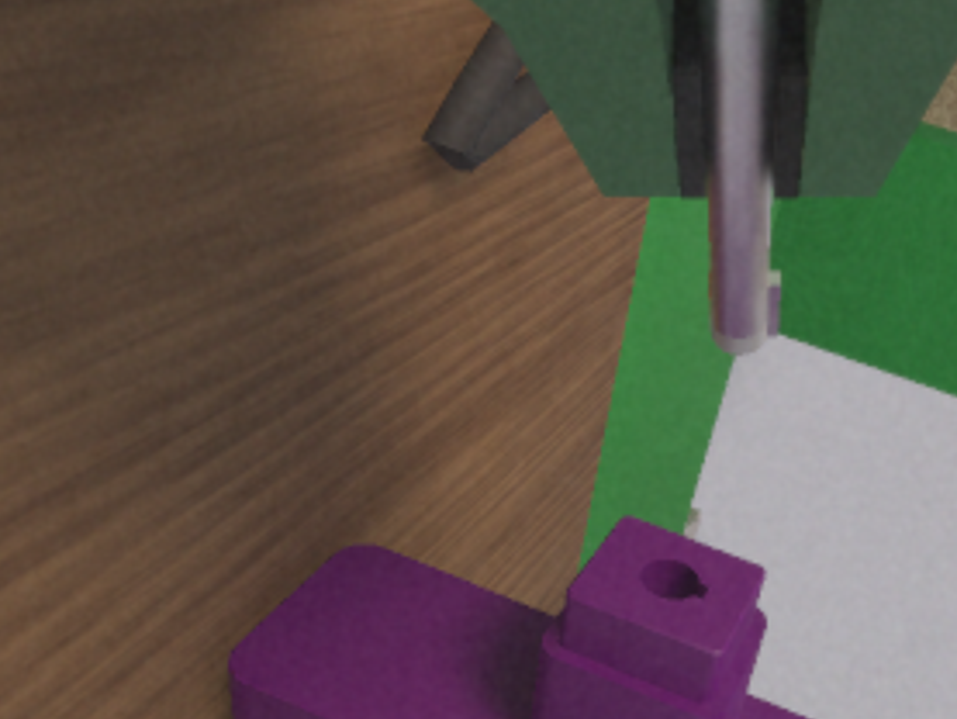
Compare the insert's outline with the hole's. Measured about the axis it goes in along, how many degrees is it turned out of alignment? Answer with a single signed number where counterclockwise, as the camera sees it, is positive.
+22 degrees
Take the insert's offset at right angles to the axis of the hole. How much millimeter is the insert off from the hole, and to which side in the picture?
1 mm to the right
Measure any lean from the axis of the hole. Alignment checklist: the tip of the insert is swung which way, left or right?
right
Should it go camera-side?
Yes.
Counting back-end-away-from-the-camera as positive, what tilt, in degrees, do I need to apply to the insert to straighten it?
32 degrees
